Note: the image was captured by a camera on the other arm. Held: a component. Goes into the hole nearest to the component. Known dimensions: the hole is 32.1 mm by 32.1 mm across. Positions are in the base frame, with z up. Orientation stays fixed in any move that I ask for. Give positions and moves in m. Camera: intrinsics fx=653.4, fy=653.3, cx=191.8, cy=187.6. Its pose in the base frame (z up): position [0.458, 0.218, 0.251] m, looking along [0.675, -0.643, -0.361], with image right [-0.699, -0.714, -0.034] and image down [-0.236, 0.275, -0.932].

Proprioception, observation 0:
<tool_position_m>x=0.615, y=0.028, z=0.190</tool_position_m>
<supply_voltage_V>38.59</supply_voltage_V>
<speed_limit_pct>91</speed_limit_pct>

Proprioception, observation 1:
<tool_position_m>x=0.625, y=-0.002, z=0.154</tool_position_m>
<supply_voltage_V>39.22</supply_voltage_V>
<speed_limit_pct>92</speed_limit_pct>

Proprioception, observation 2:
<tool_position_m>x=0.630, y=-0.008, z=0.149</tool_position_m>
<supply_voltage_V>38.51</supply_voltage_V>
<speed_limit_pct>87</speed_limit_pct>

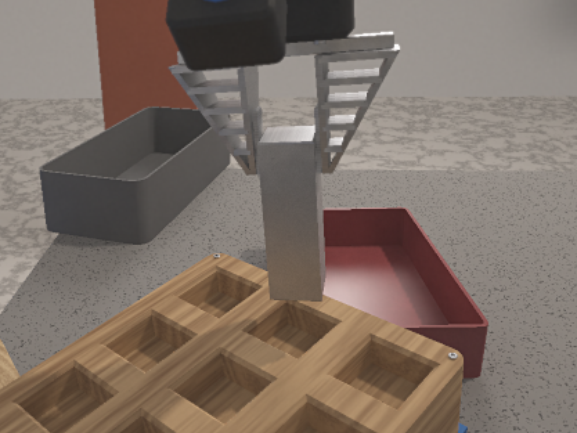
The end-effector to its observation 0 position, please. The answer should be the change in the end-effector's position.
x=-0.015, y=0.036, z=0.041
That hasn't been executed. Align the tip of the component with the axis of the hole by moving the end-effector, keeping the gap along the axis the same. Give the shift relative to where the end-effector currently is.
x=0.002, y=0.005, z=-0.001
